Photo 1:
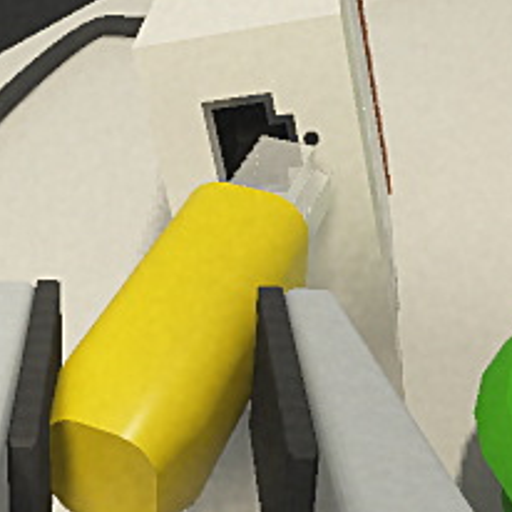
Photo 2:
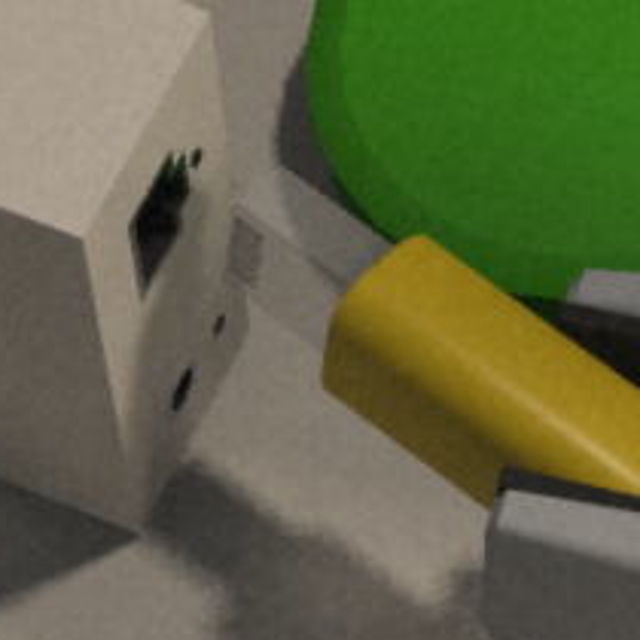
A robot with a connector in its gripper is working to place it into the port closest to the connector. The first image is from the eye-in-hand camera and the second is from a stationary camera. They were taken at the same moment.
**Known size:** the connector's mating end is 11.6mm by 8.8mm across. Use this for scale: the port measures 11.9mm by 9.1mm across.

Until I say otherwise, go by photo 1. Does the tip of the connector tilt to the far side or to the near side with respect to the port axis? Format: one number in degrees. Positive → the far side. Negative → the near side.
-5
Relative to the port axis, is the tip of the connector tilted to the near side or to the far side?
near side
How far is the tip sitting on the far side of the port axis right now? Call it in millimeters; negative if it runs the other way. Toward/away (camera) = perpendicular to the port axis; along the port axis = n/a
0.5
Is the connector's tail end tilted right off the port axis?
no
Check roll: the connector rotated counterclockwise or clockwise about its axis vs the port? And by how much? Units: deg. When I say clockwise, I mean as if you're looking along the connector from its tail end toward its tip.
clockwise, 14°
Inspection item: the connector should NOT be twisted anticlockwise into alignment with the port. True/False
False
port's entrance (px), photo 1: (246, 146)
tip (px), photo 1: (286, 180)
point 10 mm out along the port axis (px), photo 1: (240, 181)
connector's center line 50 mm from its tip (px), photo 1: (115, 454)
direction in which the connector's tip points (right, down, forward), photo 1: [0.46, -0.43, 0.77]
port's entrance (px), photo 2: (155, 227)
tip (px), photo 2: (249, 221)
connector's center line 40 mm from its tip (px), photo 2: (576, 460)
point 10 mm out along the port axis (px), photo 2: (251, 263)
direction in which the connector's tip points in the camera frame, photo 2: [-0.78, -0.58, 0.24]
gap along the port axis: 7.2 mm
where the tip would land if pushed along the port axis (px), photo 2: (181, 195)
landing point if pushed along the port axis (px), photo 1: (288, 155)
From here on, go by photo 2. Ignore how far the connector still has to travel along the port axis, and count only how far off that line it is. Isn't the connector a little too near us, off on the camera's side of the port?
No
